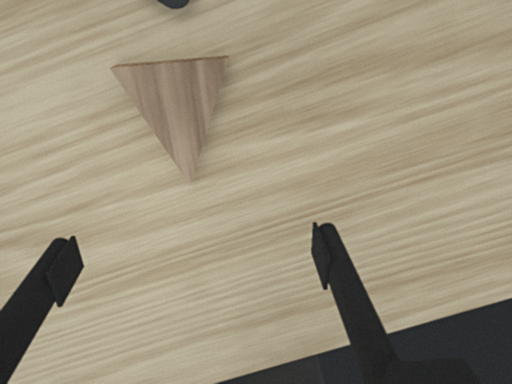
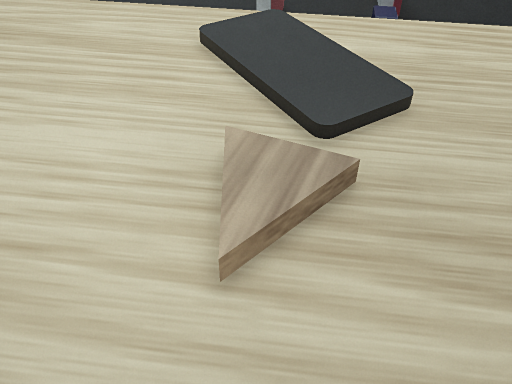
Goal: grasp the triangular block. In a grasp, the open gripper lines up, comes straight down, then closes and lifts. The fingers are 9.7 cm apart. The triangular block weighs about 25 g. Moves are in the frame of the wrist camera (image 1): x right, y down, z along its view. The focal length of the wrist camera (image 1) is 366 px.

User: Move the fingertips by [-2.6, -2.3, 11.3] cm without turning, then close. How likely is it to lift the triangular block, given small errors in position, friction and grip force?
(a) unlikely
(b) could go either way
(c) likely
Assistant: b

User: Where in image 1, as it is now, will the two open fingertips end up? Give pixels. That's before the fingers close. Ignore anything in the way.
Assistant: [119, 193] and [253, 186]

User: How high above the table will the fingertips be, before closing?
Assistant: 0.6 cm
